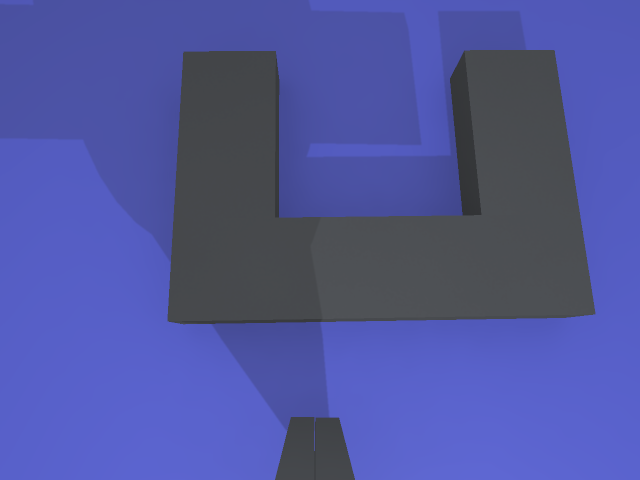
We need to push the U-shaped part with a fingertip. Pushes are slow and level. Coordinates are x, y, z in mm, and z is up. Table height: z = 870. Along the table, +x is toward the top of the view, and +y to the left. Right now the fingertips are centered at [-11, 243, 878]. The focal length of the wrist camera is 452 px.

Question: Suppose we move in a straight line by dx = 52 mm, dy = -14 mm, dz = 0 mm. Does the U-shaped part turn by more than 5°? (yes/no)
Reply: no
